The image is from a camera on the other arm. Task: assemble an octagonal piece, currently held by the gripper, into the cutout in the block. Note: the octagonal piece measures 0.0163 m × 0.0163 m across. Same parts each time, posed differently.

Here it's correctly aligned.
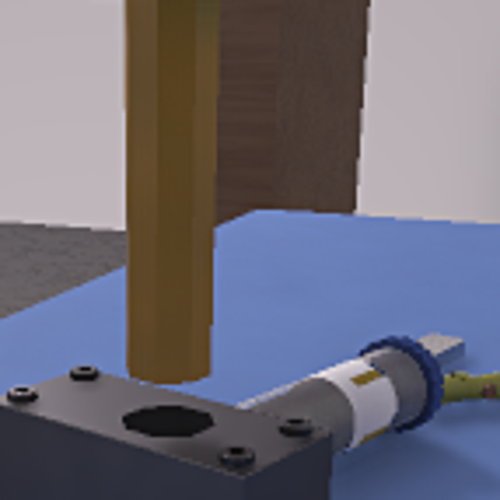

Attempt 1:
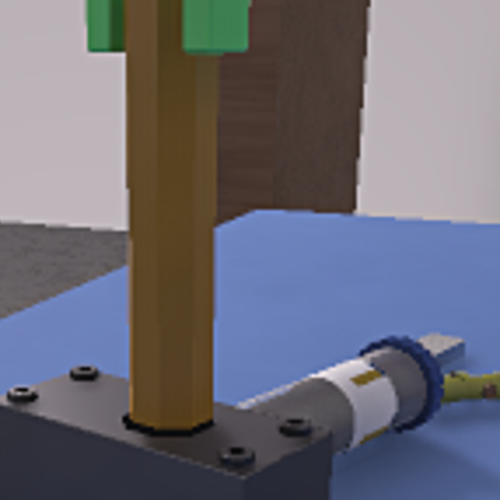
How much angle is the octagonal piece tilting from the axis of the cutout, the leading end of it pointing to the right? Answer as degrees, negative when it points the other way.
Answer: 0
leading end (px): (170,414)
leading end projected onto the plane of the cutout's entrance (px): (170,418)

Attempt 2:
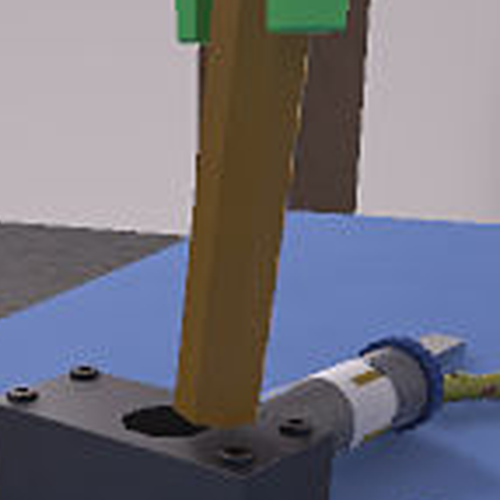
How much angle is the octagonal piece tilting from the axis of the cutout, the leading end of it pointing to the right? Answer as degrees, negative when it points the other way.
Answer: -5
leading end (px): (216,408)
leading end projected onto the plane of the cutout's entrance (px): (216,427)

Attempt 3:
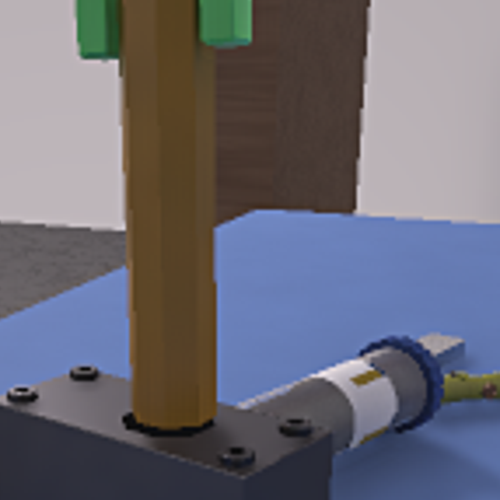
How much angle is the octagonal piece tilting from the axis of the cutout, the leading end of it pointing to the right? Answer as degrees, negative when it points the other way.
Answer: 2
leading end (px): (173,413)
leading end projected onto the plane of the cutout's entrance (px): (173,418)

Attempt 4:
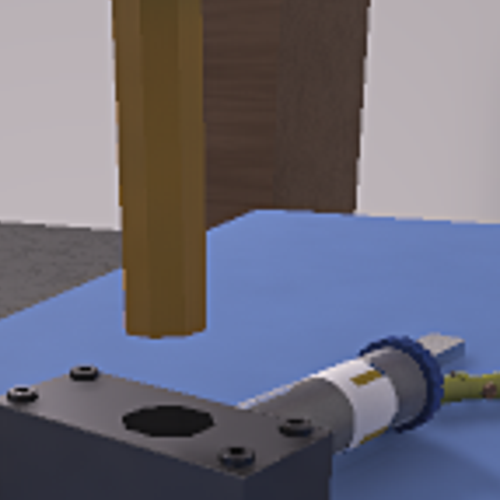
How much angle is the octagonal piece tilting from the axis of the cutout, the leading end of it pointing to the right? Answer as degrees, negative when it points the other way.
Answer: 2
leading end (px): (165,328)
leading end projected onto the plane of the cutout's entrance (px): (164,411)

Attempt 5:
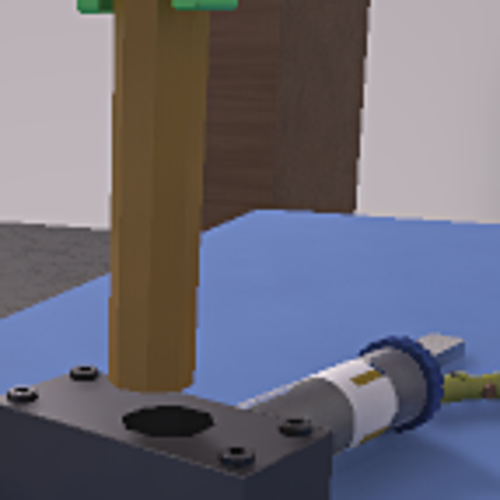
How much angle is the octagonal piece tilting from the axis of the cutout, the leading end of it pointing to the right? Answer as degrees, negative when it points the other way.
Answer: -1
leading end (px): (150,382)
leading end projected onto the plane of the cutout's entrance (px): (150,418)

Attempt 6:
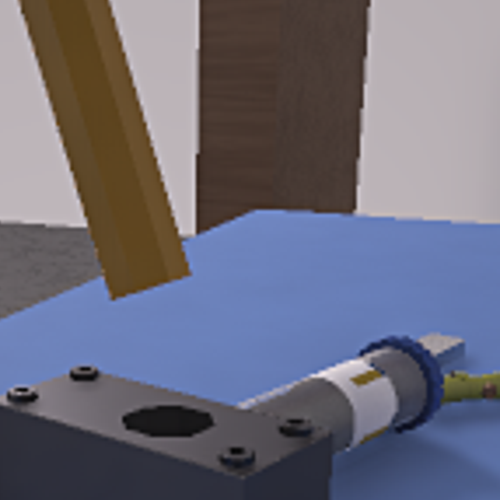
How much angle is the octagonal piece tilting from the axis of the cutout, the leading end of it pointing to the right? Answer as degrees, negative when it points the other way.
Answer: 17
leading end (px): (150,288)
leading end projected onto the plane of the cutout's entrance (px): (150,416)

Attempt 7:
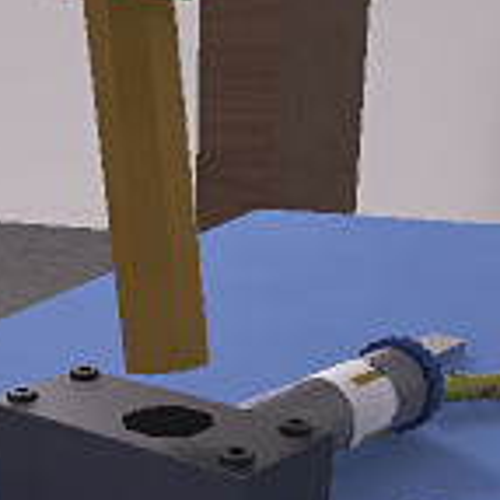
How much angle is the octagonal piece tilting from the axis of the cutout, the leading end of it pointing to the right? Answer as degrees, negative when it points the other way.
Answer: 6
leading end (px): (168,366)
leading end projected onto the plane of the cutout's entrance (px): (167,424)
